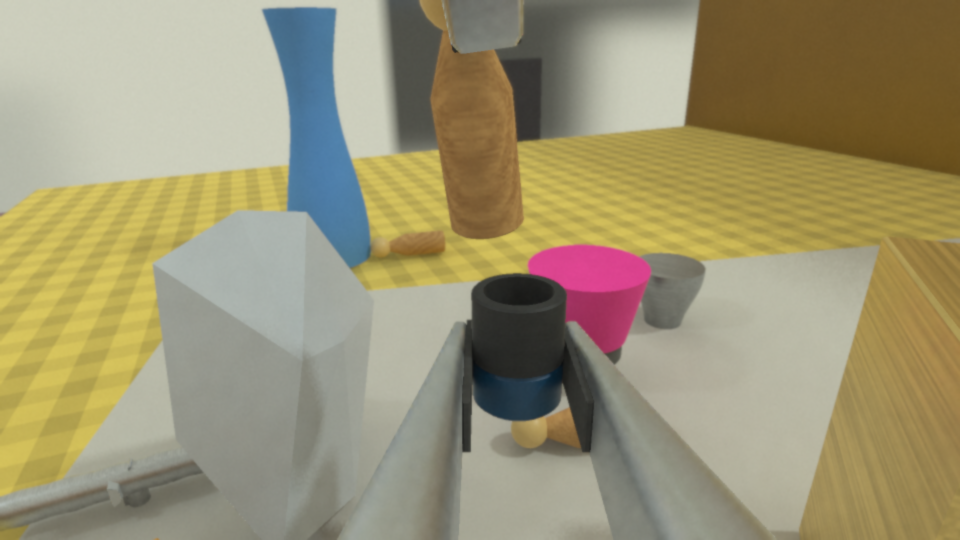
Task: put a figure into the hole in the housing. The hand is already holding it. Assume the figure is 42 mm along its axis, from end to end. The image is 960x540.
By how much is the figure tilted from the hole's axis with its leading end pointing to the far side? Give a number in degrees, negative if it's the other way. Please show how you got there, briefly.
Leading end at (487, 224)
20 mm back along its center line: (473, 108)
If it were straight, that would be at (487, 104)
The difference has a component of 1.7 px to the near side
At about 0.65 px/mm, that's 1.7 / 0.65 = 2.6 mm
Its rear end leans asin(2.6 / 20) = 7° that way, so its leading end points to the far side
Answer: +7
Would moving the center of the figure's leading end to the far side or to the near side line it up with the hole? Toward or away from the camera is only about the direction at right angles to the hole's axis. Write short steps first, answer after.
Leading end at (487, 224), hole at (518, 290)
Gap along the axis ≈ 14.2 mm
Pushed straight in, it lands at (488, 298)
Its miss has a component of 8.0 px to the near side
Scale that way ≈ 2.2 px/mm
Offset = 8.0 / 2.2 = 3.6 mm
Answer: Far side
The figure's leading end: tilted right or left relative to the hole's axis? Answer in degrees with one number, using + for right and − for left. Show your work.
Leading end at (487, 224)
20 mm back along its center line: (473, 108)
If it were straight, that would be at (487, 104)
The difference has a component of 13.4 px left
At about 6.29 px/mm, that's 13.4 / 6.29 = 2.1 mm
Its rear end leans asin(2.1 / 20) = 6° that way, so its leading end points right
Answer: +6
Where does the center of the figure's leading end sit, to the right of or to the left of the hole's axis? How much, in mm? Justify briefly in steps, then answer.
Leading end at (487, 224), hole at (518, 290)
Gap along the axis ≈ 14.2 mm
Pushed straight in, it lands at (488, 298)
Its miss has a component of 30.7 px left
Scale that way ≈ 5.35 px/mm
Offset = 30.7 / 5.35 = 5.7 mm
Answer: Left, 5.7 mm
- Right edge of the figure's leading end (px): (521, 221)
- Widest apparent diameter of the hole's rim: 71 px
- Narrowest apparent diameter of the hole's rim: 29 px
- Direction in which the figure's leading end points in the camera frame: [0.12, 0.87, 0.48]
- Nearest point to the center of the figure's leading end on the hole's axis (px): (520, 218)
